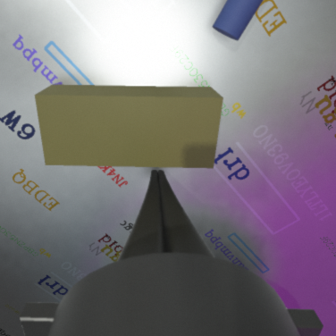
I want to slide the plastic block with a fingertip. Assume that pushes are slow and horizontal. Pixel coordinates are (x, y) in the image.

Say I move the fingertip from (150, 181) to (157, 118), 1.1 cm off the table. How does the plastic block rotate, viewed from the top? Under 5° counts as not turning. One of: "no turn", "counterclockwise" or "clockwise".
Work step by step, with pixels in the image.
In the image, it goes mostly up.
The center of mass is at (130, 125).
The push's line passes right of the center of mass.
Pushing up, right of the center of mass, turns it counterclockwise.
Answer: counterclockwise
